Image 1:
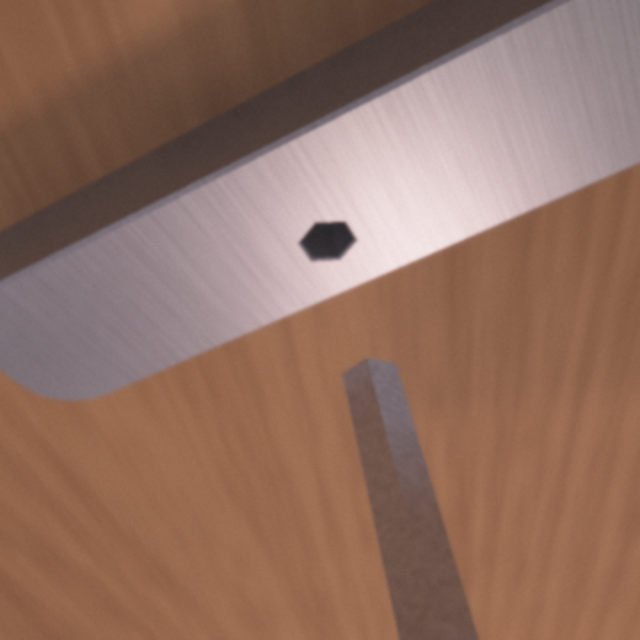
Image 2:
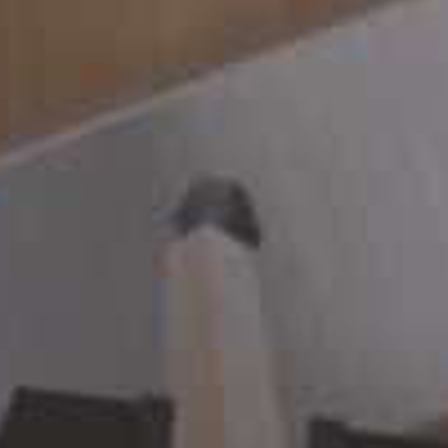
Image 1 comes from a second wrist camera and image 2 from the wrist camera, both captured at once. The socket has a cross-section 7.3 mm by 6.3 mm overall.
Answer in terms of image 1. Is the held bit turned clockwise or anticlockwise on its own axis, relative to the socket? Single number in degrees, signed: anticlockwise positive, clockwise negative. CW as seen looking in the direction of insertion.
-16
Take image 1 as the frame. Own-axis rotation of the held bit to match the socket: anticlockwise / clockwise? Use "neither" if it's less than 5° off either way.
anticlockwise
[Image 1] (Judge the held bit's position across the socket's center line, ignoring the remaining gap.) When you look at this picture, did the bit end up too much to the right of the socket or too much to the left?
right
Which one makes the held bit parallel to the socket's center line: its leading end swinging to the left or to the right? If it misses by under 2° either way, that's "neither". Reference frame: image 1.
neither
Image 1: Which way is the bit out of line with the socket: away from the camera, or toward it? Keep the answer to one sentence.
It is out of line away from the camera.
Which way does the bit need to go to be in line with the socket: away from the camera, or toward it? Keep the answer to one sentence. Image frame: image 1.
It needs to go toward the camera.
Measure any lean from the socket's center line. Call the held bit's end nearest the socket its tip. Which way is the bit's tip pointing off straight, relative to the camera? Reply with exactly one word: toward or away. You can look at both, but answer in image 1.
away
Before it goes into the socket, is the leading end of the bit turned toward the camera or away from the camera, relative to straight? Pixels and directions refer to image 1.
away
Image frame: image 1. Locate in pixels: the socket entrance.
(328, 241)
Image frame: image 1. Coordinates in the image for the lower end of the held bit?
(369, 375)
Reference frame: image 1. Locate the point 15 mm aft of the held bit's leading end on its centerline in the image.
(402, 502)
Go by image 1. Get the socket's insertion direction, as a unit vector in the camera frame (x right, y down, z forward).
[-0.10, -0.65, 0.75]
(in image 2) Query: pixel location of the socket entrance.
(217, 228)
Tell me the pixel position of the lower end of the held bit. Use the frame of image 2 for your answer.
(209, 277)
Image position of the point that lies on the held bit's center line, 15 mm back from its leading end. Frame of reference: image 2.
(218, 365)
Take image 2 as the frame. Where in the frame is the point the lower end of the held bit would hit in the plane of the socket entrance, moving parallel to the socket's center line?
(205, 213)
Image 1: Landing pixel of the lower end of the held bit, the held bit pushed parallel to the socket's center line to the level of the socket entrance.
(336, 246)
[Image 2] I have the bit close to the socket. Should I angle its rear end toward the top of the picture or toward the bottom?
Top
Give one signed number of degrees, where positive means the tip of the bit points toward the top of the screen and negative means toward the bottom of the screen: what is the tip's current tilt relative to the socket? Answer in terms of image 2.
4
